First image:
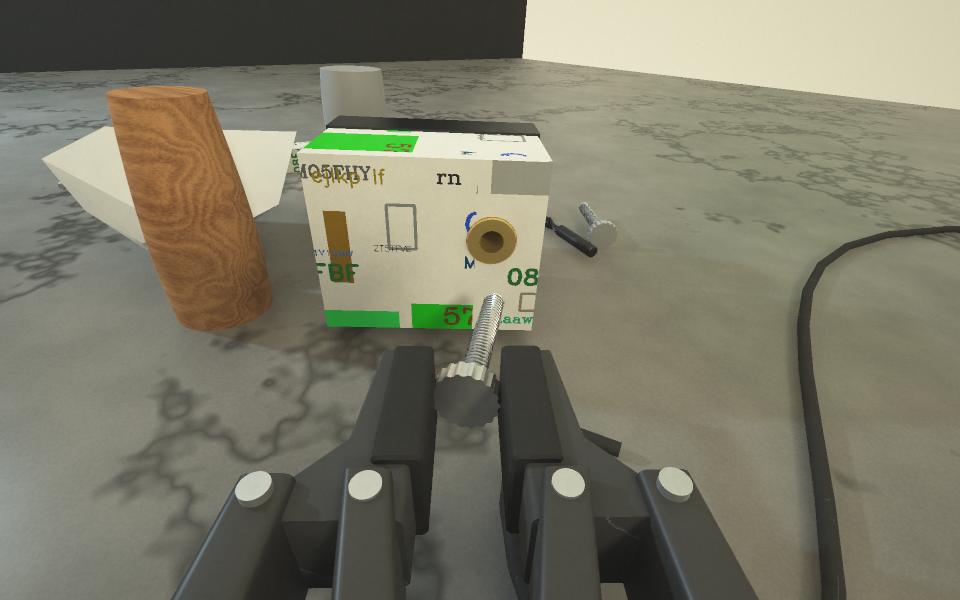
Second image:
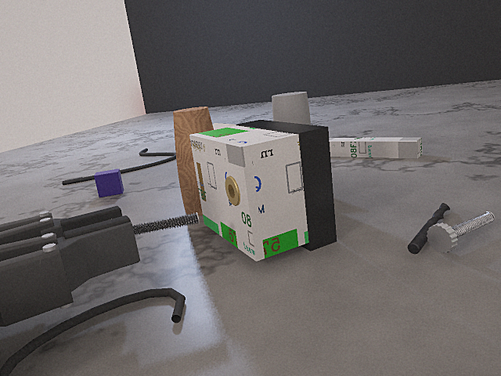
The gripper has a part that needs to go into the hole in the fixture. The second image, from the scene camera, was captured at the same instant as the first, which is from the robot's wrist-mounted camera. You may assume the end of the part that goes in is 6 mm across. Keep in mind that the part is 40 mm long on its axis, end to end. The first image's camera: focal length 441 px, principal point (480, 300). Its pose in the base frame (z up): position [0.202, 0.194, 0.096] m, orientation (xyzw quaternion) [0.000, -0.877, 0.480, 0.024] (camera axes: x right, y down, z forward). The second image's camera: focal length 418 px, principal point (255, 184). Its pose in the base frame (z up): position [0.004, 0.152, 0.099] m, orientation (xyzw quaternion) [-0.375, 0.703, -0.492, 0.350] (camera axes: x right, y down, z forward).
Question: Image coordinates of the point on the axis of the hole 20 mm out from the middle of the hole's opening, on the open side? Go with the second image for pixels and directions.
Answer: (194, 201)

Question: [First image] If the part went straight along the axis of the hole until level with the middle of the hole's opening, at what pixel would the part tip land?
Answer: (491, 267)

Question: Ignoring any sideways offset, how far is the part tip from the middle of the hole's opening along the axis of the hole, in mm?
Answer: 19.8 mm

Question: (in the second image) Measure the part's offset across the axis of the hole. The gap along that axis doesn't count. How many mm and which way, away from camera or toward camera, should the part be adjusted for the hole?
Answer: 2.5 mm toward the camera.

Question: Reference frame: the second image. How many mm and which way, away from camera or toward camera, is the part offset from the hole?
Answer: 2.5 mm away from the camera.

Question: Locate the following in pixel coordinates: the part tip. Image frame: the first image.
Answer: (494, 301)

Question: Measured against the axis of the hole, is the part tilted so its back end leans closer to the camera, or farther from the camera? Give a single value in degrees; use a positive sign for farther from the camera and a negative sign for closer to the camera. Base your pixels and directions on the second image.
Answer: +10

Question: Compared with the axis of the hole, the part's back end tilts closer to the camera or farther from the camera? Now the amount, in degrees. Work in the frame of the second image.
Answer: Farther, 10°

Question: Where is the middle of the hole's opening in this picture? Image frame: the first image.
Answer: (491, 242)

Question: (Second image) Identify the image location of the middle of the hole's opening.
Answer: (231, 191)

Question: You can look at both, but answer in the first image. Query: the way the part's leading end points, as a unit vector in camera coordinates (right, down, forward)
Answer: [0.18, -0.50, 0.85]

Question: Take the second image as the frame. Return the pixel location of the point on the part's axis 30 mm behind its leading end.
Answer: (136, 229)

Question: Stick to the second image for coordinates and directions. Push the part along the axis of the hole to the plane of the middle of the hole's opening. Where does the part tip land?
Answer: (233, 207)

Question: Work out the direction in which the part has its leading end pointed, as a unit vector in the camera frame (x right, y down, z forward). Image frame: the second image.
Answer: [0.95, -0.17, 0.26]

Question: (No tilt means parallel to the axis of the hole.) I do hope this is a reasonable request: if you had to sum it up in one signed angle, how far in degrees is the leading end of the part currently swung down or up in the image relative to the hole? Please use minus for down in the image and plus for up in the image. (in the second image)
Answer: -5°

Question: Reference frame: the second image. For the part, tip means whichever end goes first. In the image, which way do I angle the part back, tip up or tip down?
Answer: Tip up

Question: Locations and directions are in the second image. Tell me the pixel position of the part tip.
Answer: (198, 217)

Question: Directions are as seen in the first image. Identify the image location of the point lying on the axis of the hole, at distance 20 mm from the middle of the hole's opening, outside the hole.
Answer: (495, 274)

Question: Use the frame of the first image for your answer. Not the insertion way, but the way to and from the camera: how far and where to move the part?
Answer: 8.7 mm closer to the camera

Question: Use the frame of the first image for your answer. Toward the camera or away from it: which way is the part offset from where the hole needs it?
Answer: Away
